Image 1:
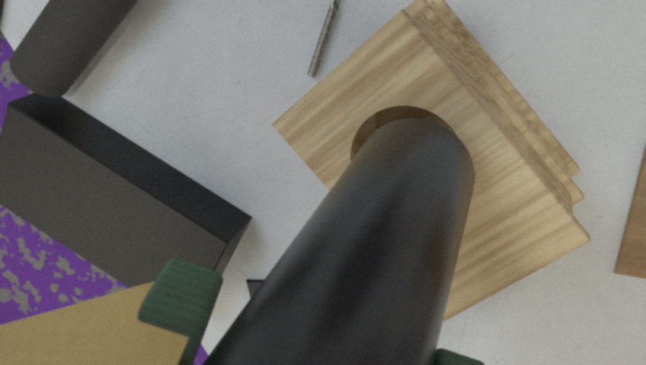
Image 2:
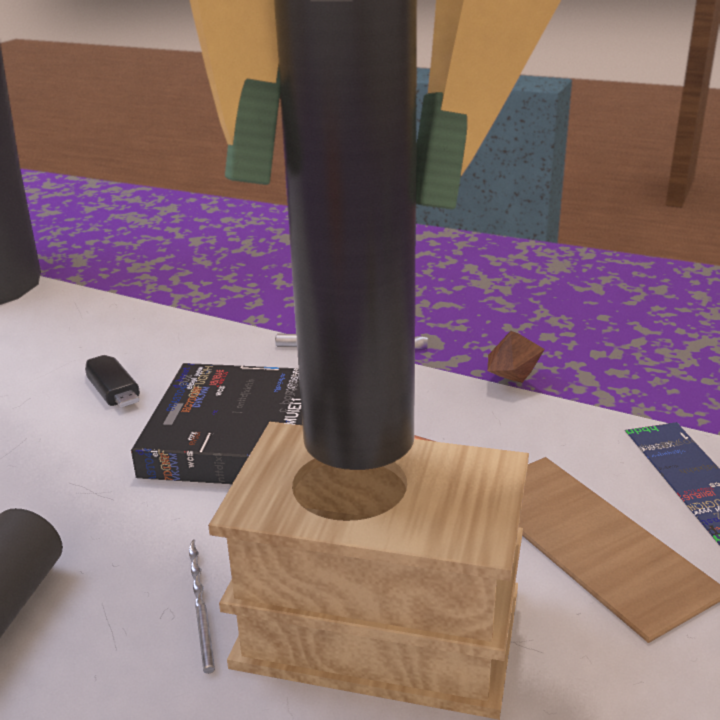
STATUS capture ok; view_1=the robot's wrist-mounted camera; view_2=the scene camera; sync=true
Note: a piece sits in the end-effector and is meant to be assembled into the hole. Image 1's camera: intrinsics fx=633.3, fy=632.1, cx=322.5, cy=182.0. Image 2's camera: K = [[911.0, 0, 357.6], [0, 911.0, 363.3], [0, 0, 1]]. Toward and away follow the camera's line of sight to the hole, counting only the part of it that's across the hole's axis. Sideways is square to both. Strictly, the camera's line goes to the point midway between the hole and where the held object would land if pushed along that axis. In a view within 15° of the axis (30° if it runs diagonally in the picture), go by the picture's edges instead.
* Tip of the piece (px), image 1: [414, 175]
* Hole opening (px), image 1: [406, 161]
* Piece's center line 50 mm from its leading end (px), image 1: [363, 285]
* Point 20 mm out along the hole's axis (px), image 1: [390, 191]
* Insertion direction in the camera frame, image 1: [0.30, -0.38, 0.87]
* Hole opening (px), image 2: [349, 483]
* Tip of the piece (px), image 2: [358, 436]
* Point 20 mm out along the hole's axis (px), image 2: [347, 419]
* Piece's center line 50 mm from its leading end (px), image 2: [353, 255]
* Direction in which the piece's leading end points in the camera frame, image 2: [0.03, 0.87, 0.50]
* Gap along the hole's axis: 12 mm
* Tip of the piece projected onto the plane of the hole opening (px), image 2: [360, 474]
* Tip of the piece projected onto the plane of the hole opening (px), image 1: [422, 157]

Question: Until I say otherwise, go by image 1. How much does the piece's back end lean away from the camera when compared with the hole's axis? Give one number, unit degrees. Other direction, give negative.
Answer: 0

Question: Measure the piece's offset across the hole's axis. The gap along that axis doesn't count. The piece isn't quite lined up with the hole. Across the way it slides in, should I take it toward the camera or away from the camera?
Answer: away
